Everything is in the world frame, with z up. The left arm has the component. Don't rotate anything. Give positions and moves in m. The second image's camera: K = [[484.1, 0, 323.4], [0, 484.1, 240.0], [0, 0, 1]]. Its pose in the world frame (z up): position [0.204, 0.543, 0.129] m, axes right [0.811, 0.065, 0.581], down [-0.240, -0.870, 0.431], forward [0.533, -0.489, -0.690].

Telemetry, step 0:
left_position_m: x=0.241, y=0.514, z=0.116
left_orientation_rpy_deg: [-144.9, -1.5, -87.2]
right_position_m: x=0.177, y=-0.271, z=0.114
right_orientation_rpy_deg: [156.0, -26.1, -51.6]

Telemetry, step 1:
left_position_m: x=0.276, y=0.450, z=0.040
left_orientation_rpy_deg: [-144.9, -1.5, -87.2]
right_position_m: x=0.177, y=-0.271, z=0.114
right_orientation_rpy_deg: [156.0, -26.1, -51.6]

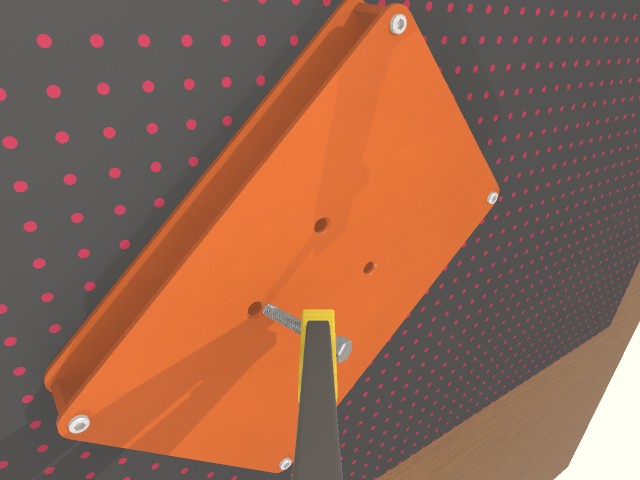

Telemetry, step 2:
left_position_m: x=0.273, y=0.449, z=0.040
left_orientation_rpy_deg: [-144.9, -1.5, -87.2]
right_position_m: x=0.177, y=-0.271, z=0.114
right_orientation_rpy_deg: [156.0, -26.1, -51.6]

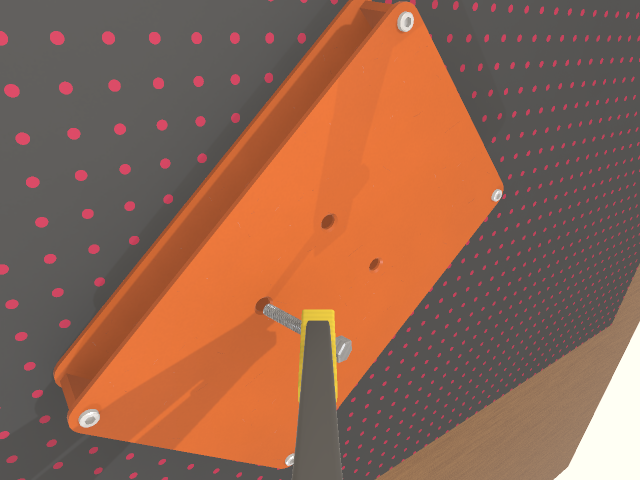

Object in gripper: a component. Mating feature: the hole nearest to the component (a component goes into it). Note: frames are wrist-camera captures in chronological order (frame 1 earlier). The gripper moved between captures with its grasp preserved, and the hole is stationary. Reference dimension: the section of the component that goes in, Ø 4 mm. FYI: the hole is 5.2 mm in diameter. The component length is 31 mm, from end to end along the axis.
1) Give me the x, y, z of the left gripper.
x=0.273, y=0.449, z=0.040
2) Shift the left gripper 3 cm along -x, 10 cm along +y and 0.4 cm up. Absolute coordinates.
x=0.243, y=0.549, z=0.044
